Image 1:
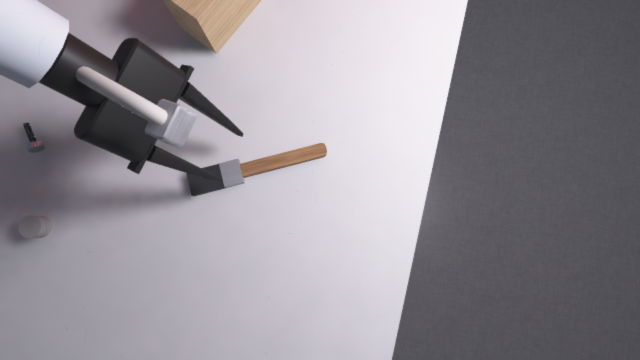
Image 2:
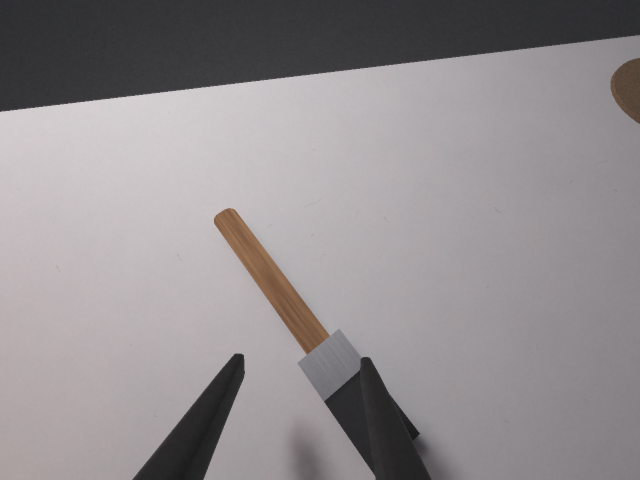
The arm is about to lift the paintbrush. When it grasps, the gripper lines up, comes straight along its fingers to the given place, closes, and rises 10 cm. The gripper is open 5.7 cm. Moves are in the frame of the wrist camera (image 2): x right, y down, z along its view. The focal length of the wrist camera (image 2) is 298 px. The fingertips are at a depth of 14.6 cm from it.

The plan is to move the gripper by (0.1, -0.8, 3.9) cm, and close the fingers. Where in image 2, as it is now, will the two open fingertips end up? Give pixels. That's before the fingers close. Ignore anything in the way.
(262, 325) and (353, 328)

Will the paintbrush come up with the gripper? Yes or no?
No

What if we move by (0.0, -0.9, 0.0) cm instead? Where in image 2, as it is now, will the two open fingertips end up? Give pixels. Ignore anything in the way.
(244, 346) and (360, 349)
